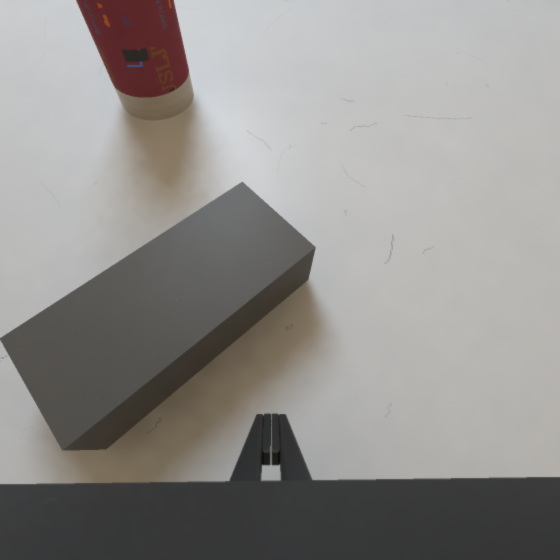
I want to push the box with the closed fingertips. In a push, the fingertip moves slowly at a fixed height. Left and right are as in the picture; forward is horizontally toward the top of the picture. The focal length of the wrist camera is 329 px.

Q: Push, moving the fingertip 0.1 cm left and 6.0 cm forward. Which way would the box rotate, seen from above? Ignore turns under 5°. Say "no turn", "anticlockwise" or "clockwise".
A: anticlockwise

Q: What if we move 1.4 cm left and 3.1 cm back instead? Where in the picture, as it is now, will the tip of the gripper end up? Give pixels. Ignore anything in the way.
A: (221, 539)

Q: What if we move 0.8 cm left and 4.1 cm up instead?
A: (231, 406)

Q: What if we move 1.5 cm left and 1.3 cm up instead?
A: (220, 416)

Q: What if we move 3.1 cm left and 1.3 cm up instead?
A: (163, 416)
